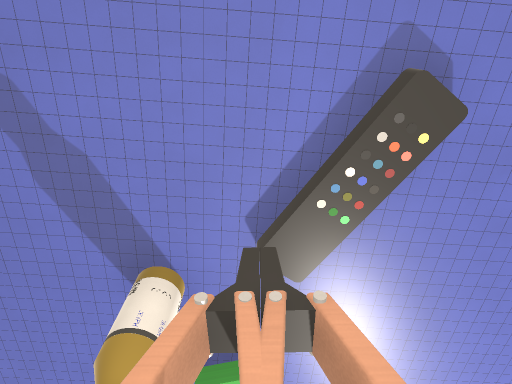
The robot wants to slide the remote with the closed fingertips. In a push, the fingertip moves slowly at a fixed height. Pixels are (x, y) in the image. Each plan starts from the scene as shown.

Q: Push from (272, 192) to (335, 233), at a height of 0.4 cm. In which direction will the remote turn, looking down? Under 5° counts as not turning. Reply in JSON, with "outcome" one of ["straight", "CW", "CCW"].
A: {"outcome": "CCW"}

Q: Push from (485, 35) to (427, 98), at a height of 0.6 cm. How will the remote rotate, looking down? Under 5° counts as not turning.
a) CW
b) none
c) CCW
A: b

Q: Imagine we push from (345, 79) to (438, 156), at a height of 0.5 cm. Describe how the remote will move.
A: It slides, and turns clockwise by about 40° (seen from above).

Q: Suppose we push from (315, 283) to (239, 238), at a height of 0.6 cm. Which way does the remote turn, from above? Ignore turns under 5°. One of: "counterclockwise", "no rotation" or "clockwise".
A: clockwise

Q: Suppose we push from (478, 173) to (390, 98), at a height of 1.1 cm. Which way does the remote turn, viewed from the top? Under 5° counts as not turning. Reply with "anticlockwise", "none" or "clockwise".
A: anticlockwise

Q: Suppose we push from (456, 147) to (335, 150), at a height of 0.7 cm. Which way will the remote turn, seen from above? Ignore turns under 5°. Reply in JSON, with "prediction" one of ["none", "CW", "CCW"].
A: {"prediction": "CCW"}
